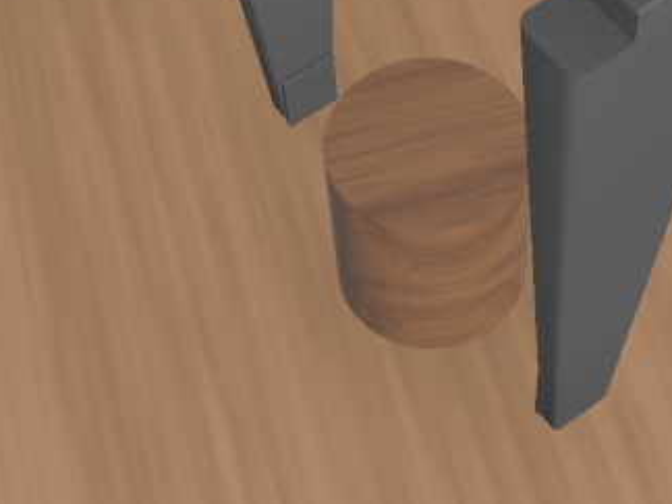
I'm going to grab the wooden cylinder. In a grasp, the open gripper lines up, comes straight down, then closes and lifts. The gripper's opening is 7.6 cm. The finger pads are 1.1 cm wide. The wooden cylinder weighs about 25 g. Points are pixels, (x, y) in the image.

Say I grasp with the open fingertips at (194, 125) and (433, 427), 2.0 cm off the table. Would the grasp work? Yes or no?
No
